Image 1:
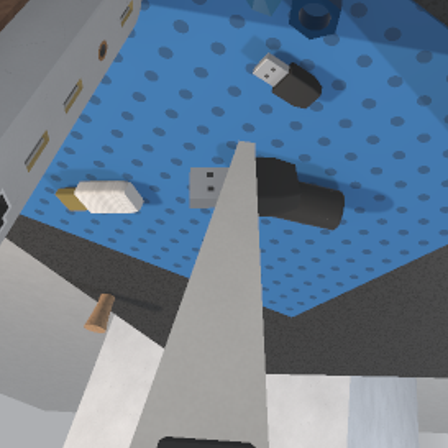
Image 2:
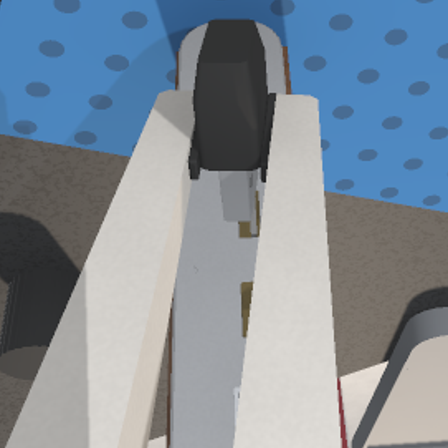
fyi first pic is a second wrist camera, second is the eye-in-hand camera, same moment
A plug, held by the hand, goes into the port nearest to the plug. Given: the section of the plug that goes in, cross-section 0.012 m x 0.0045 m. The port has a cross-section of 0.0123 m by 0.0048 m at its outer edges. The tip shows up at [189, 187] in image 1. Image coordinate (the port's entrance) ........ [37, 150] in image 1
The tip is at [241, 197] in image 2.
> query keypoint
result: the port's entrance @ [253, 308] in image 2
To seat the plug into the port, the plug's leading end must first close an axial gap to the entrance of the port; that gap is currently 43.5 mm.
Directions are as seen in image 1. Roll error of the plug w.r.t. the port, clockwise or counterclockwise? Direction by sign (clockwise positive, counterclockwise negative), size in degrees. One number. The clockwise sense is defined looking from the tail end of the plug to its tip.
8
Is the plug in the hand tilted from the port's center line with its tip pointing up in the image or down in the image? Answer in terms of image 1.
down
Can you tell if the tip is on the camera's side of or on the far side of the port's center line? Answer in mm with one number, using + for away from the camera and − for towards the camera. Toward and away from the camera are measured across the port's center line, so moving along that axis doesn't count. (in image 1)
-2
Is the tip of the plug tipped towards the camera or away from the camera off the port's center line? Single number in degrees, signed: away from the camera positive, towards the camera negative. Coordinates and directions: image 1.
-7
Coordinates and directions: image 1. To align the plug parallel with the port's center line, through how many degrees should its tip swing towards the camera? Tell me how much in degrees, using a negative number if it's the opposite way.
-7
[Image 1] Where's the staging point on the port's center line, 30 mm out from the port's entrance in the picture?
[144, 173]
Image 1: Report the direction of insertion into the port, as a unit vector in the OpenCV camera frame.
[-0.97, -0.22, -0.08]
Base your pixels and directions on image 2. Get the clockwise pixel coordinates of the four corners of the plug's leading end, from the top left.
[232, 173], [258, 173], [251, 222], [223, 222]
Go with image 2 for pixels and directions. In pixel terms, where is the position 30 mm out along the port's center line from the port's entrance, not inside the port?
[249, 230]
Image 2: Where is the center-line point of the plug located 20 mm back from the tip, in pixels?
[232, 99]
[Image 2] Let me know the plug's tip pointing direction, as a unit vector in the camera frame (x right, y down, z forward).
[0.00, 0.85, 0.53]
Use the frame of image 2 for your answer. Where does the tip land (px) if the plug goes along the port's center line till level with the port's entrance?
[249, 317]
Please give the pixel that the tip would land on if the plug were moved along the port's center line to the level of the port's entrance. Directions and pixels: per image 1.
[33, 153]
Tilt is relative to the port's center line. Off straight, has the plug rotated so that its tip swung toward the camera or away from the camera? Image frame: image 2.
Toward the camera
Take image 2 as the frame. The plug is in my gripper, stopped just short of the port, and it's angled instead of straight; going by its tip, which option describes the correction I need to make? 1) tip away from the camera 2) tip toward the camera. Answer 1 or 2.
1
